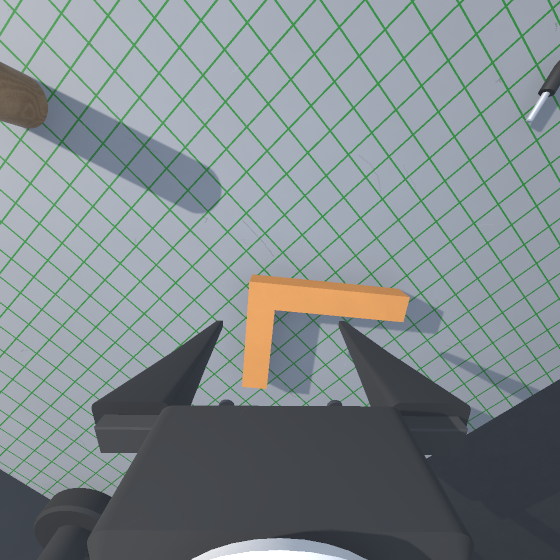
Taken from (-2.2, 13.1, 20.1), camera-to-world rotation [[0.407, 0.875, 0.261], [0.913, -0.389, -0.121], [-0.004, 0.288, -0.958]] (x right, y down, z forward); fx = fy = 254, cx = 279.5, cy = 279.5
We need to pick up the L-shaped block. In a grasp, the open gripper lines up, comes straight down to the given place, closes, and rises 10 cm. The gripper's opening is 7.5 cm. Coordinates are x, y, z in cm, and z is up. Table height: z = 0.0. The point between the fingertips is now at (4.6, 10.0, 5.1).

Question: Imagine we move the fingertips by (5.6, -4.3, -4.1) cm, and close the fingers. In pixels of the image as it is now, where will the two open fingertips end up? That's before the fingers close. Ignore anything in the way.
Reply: (219, 373) and (304, 373)

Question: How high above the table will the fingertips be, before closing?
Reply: 1.0 cm

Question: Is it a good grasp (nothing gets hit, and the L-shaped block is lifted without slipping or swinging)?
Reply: Yes

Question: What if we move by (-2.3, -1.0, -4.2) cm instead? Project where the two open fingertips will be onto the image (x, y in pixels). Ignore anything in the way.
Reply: (210, 279) and (305, 280)

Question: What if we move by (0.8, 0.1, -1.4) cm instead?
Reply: (233, 323) and (339, 323)

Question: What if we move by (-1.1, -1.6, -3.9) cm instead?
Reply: (209, 297) and (304, 297)

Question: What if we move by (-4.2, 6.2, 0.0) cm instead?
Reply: (284, 223) and (415, 224)

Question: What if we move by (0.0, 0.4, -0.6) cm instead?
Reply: (230, 317) and (342, 317)

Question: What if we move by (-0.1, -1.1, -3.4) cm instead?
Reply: (219, 307) and (315, 307)
